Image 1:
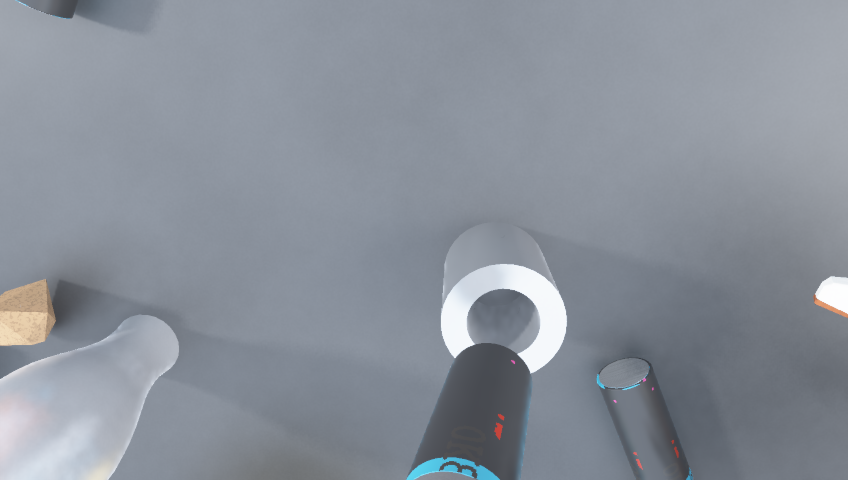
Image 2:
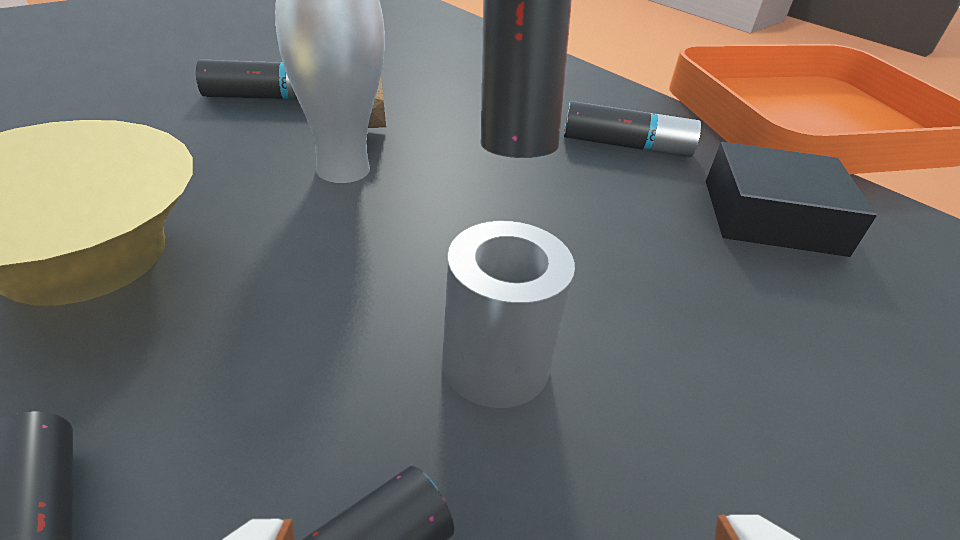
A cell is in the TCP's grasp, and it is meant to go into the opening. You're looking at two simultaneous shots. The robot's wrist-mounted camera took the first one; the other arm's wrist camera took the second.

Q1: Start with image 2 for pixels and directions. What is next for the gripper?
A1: Tilt the cell's back end 5° right and 9° closer to the camera, pivoting on its tip. Shift the cell 2.1 mm right and 4.5 mm closer to the camera. Then push it straight in.
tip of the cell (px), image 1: (490,380)
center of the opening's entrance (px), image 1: (503,323)
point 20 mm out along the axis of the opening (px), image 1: (509,358)
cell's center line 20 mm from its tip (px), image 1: (476,432)
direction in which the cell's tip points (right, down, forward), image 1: [0.24, -0.27, 0.93]
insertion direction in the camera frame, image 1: [0.07, -0.27, 0.96]
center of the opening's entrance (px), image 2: (511,258)
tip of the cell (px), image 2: (519,145)
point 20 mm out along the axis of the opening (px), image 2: (521,194)
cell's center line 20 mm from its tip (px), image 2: (524,56)
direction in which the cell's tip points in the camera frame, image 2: [-0.02, 0.86, 0.51]
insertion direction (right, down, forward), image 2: [-0.08, 0.76, 0.65]
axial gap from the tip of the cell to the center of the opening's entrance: 30.4 mm
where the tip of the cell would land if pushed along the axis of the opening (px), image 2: (505,247)
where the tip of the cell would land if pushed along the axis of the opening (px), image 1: (484,322)
